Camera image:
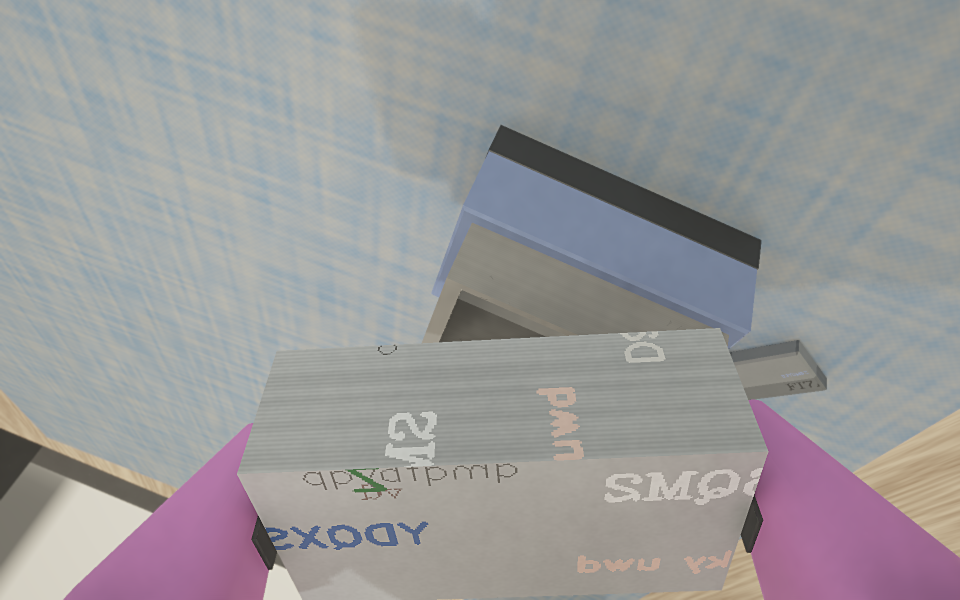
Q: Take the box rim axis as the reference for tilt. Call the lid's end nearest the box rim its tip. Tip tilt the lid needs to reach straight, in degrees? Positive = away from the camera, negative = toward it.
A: -14°

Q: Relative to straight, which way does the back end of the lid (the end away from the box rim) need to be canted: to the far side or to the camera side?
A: Far side

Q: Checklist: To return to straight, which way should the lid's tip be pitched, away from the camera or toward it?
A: The tip should be pitched 14° toward the camera.

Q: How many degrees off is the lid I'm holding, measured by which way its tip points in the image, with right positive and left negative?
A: -16°

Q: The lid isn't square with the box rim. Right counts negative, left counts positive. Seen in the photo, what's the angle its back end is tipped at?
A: -16°

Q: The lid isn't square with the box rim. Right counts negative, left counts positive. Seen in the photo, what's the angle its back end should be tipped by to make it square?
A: 16°

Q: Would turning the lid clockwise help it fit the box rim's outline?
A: Yes.

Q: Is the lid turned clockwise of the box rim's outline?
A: No.

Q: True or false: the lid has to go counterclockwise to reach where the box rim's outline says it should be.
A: False.

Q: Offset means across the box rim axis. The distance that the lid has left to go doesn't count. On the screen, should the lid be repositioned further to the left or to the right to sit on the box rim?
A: It should be repositioned further to the right.

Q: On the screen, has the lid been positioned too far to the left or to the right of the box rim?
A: It has been positioned too far to the left.

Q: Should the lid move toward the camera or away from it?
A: away

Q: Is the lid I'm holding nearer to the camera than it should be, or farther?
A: It's nearer than it should be.

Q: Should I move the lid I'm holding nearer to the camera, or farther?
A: I should move it farther.
